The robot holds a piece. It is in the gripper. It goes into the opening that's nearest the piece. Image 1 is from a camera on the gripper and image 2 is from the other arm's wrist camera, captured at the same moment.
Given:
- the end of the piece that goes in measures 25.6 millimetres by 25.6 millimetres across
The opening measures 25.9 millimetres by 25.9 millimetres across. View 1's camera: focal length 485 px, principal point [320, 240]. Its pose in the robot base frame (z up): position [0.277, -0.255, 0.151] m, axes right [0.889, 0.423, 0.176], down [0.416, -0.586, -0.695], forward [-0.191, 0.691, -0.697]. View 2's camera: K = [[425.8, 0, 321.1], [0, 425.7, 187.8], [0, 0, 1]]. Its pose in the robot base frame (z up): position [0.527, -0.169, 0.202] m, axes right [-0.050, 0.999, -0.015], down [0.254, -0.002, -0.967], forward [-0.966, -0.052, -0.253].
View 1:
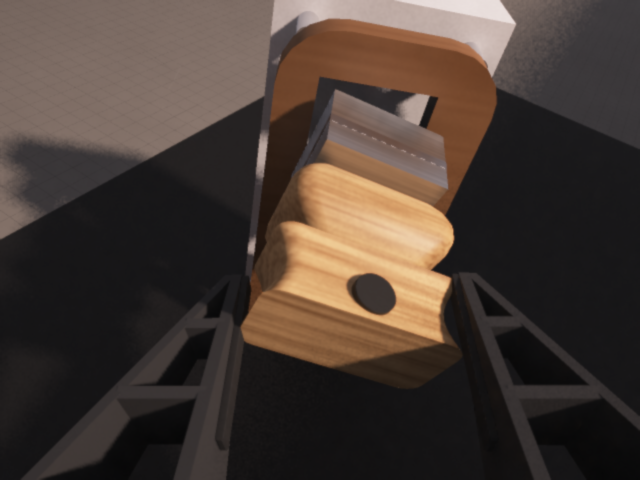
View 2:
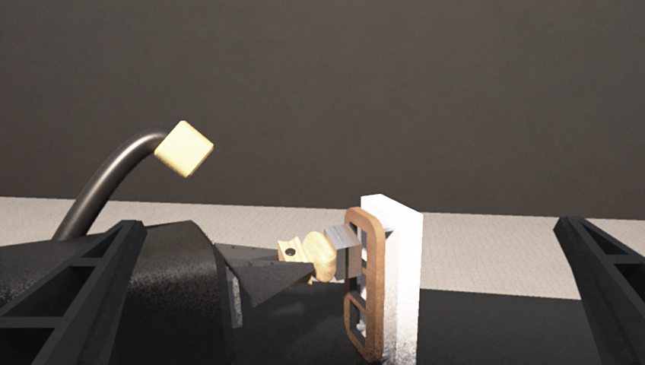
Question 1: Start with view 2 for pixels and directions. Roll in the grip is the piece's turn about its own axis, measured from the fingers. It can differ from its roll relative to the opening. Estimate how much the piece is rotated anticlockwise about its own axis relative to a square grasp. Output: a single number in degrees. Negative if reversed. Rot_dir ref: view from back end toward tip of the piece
-25
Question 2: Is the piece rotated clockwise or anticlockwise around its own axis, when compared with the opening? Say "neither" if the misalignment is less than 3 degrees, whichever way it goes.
clockwise
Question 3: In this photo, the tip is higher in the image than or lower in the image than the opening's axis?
lower
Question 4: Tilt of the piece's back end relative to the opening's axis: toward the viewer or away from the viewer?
away
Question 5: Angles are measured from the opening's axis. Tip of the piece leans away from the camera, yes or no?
No
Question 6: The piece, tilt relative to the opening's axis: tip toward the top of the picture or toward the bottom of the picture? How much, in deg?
2 degrees up
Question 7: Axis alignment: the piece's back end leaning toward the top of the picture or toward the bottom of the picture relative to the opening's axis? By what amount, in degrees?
2 degrees down
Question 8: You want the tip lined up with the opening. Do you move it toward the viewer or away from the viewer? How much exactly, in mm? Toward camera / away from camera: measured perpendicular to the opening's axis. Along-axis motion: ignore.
1.0 mm toward
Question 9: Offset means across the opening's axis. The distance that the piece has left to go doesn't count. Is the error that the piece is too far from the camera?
Yes
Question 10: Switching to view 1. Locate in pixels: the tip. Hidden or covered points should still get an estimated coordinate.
[363, 153]
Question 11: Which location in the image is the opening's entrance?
[365, 138]
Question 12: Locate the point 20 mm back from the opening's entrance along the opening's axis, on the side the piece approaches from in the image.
[370, 194]
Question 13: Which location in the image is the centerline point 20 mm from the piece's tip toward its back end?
[358, 215]
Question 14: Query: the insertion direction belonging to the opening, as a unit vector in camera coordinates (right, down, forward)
[0.01, -0.71, 0.71]
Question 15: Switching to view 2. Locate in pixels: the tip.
[355, 248]
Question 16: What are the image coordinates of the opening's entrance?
[357, 244]
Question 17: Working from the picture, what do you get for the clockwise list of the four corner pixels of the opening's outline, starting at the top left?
[349, 220], [366, 232], [366, 269], [349, 255]
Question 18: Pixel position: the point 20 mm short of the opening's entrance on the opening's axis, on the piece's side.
[330, 249]
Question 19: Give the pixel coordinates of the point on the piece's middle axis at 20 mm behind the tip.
[327, 254]
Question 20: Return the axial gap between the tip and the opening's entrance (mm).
2.1
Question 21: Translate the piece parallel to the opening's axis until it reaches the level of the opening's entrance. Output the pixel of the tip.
[357, 248]
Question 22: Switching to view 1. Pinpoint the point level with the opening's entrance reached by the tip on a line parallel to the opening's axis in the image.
[363, 148]
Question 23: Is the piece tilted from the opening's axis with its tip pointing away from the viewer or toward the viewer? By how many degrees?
3 degrees toward
